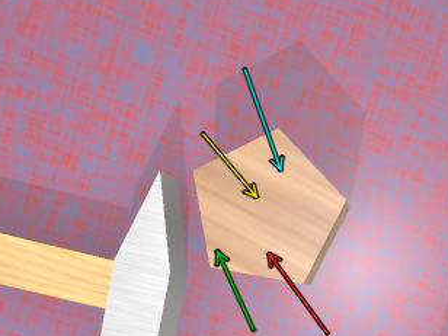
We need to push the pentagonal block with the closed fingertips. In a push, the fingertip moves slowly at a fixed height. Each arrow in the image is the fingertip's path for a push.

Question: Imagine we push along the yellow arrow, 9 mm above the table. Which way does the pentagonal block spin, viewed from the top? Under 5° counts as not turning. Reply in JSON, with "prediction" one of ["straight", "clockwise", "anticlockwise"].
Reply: {"prediction": "straight"}
